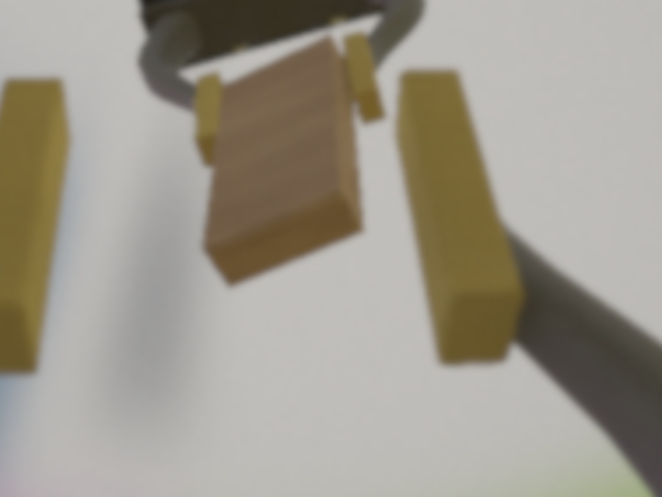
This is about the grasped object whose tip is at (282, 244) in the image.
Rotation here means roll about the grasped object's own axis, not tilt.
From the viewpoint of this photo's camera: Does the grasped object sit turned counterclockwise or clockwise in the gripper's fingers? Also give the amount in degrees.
Counterclockwise, 12 degrees
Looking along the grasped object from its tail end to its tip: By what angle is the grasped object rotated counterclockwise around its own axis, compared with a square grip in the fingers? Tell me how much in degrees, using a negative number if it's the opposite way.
-12
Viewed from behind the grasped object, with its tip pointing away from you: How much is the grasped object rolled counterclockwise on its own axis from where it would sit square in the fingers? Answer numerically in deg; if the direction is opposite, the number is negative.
-12
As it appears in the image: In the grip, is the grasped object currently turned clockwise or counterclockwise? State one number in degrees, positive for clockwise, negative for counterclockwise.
-12
